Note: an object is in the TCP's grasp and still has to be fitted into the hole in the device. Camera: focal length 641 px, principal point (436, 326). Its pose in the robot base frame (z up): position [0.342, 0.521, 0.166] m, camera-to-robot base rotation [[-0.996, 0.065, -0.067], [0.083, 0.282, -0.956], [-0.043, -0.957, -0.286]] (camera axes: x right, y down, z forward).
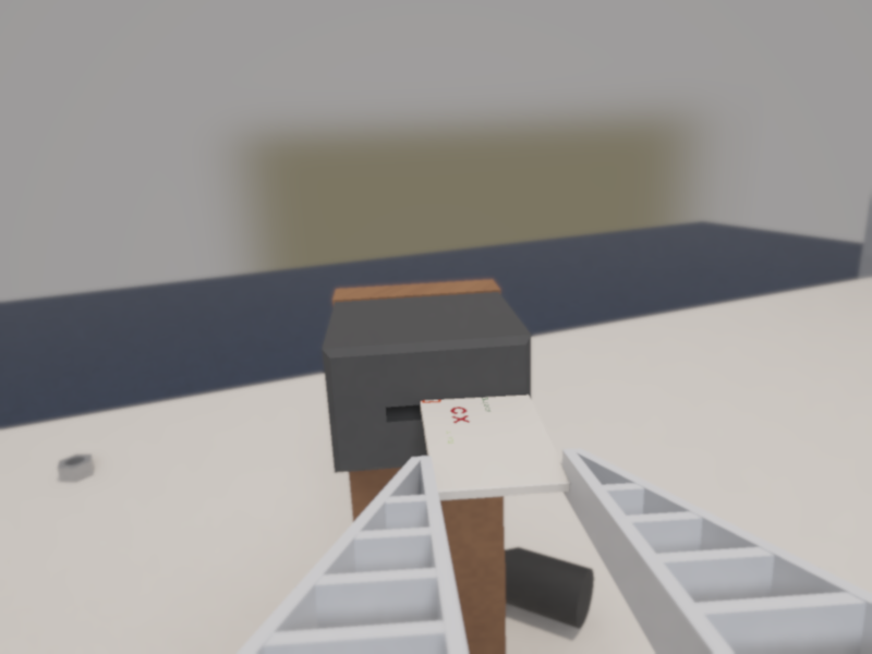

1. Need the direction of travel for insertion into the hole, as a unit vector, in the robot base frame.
[0.00, -1.00, 0.00]
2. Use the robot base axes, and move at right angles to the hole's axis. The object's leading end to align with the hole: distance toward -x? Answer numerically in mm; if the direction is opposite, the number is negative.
-6.9
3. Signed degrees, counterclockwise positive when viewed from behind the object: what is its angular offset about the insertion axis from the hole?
-2
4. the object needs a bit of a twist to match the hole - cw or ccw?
ccw
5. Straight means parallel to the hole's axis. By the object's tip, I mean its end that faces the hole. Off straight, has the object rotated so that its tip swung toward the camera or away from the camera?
Toward the camera
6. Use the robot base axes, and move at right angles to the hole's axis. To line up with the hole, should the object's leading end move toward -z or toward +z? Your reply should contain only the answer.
-z
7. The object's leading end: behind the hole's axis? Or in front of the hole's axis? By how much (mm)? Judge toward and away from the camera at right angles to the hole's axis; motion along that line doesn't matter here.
in front, 0.1 mm
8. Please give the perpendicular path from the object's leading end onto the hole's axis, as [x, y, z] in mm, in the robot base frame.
[6.9, 0.0, -1.7]
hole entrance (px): (443, 410)
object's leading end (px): (474, 401)
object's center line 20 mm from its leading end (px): (491, 453)
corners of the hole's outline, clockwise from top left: (385, 407), (500, 398), (501, 413), (386, 422)
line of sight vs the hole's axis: 24°
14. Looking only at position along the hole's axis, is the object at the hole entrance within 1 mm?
yes
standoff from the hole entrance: 0.4 mm
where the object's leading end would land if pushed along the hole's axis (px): (474, 401)
